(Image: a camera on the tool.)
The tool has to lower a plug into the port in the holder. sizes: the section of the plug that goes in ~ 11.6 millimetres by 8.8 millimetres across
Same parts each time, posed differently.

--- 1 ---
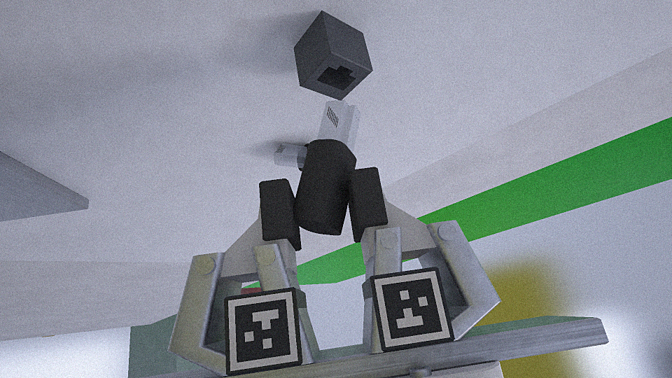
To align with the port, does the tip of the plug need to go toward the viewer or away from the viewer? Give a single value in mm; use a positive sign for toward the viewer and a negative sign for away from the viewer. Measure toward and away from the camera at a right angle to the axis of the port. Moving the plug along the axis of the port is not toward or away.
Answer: 0.1
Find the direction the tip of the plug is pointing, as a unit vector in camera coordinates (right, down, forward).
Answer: [0.20, -0.93, 0.32]

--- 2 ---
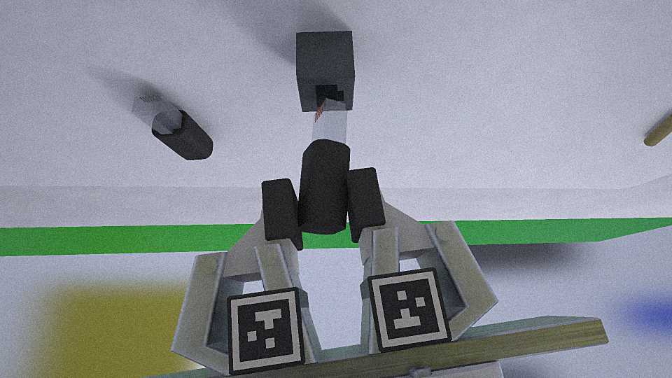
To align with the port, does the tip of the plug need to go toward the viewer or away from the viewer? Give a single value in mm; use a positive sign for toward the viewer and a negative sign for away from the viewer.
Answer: 1.3
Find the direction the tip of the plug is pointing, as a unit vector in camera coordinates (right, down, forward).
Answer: [0.05, -0.94, 0.32]

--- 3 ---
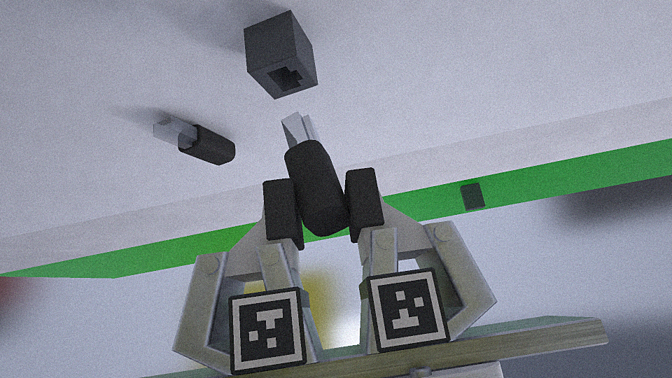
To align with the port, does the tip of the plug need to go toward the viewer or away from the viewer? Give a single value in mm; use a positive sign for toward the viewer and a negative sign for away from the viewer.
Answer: 5.3
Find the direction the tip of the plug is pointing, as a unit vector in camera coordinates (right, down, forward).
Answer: [-0.29, -0.78, 0.55]

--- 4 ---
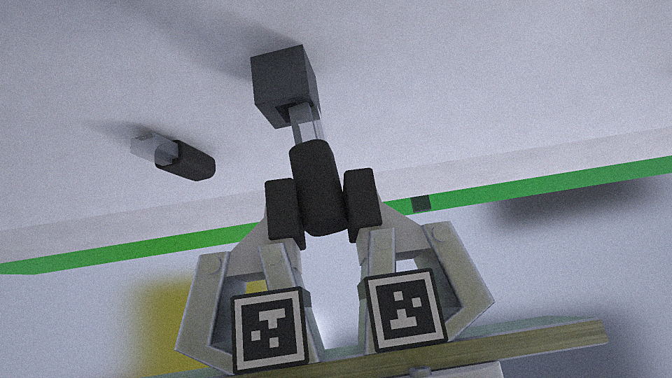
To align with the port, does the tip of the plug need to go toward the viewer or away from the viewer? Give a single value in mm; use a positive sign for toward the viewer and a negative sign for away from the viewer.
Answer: -1.1
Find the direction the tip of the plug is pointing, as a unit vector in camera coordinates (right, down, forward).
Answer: [-0.21, -0.90, 0.38]

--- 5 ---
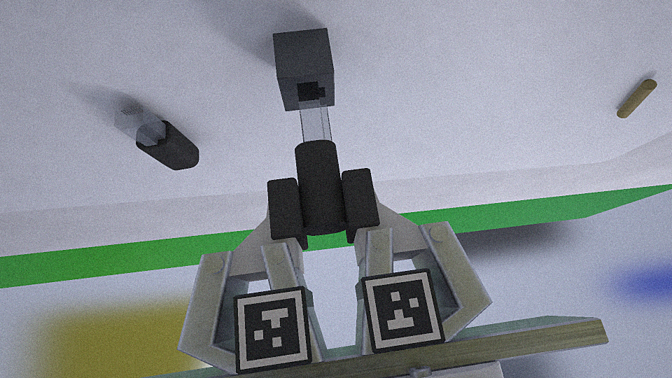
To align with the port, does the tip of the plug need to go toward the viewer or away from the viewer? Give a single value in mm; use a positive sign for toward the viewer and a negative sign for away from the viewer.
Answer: 0.0
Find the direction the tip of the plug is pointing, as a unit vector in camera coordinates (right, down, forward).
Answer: [-0.14, -0.94, 0.32]

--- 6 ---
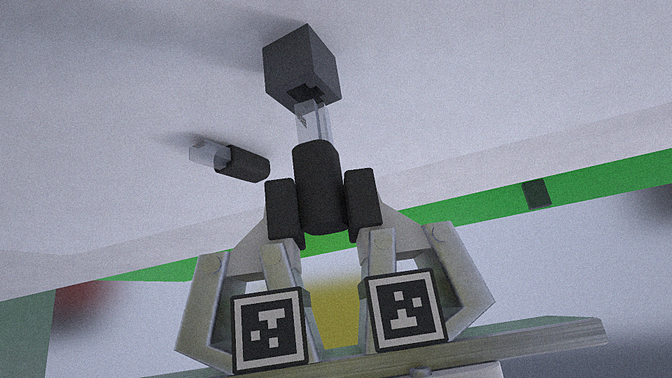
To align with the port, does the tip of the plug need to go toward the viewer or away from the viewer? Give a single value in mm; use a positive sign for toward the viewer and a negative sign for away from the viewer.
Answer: 2.0
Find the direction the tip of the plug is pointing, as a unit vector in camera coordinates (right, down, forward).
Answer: [-0.14, -0.94, 0.32]

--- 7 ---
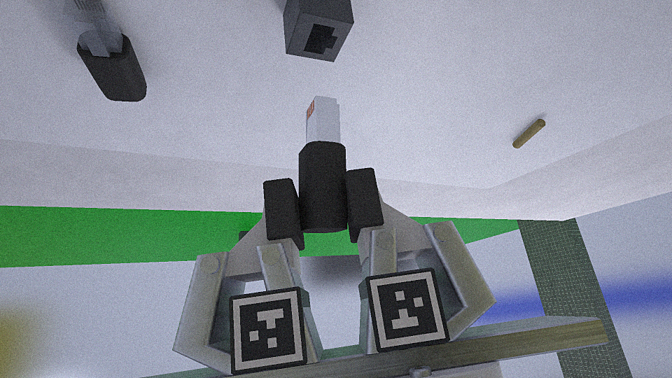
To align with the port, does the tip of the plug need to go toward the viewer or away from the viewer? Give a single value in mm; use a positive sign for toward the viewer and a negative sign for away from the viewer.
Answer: 3.6
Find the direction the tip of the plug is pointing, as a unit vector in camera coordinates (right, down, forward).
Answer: [-0.03, -0.98, 0.21]

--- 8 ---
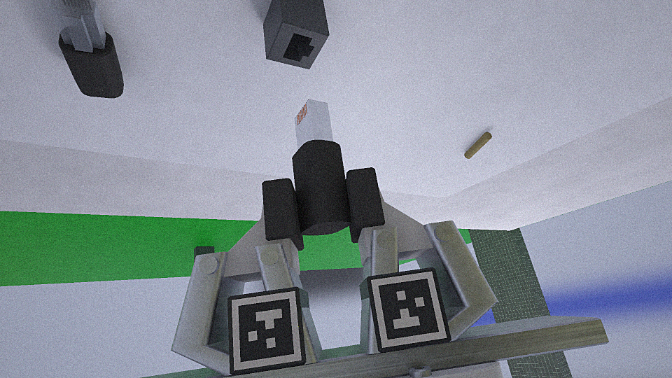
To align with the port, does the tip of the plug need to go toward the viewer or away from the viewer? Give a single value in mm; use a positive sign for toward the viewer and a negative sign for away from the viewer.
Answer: -3.1
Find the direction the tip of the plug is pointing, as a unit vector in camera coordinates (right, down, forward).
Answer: [-0.14, -0.94, 0.32]
